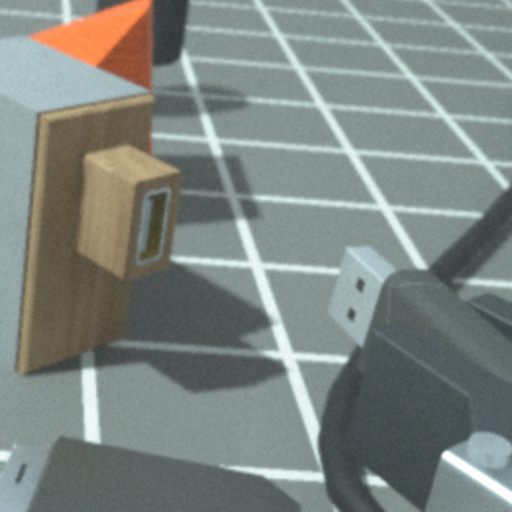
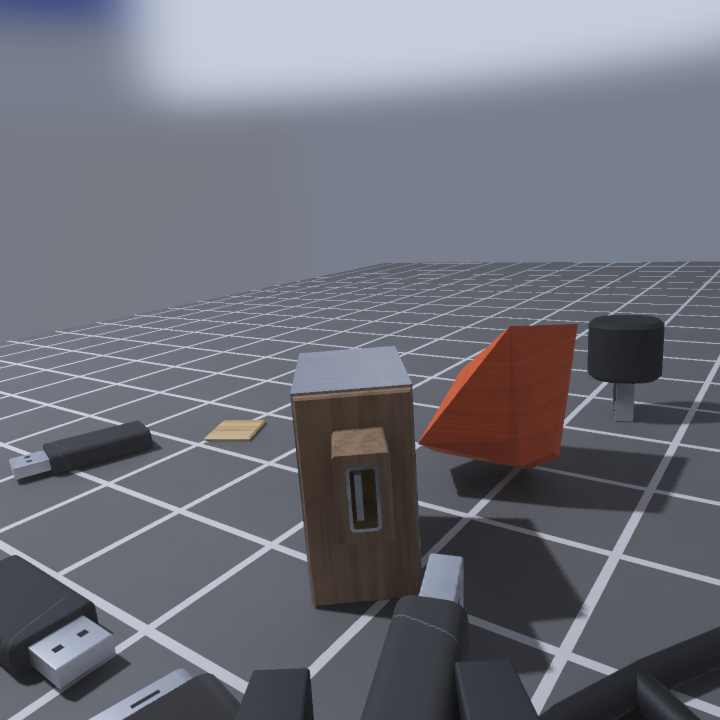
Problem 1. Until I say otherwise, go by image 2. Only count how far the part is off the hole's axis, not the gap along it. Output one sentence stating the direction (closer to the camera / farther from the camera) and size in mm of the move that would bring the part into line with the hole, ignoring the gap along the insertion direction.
Move it 1.4 mm farther from the camera.
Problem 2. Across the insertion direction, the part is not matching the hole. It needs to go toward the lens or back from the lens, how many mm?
Back from the lens, 1.4 mm.
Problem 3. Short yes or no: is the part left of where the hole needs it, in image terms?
No
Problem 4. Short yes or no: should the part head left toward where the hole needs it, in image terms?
Yes
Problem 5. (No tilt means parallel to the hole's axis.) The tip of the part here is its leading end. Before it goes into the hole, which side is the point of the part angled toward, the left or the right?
It's angled toward the right.
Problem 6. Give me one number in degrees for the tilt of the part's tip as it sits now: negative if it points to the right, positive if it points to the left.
-19°
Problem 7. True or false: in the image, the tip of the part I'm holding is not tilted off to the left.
True
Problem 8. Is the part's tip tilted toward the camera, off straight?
Yes.
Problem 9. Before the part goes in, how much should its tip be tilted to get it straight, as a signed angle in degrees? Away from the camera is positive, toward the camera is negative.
+2°
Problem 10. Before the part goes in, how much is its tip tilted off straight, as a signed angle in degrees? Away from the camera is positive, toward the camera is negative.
-2°
